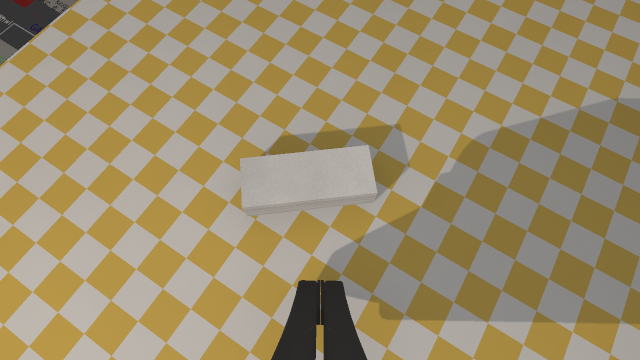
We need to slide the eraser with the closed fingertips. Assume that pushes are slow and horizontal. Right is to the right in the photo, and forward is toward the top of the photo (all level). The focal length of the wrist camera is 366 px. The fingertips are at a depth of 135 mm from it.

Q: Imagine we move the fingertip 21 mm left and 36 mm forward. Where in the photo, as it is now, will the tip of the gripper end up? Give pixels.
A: [267, 195]

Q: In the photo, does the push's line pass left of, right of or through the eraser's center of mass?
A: Left of it

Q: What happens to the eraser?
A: It slides, and turns clockwise by about 15° (seen from above).
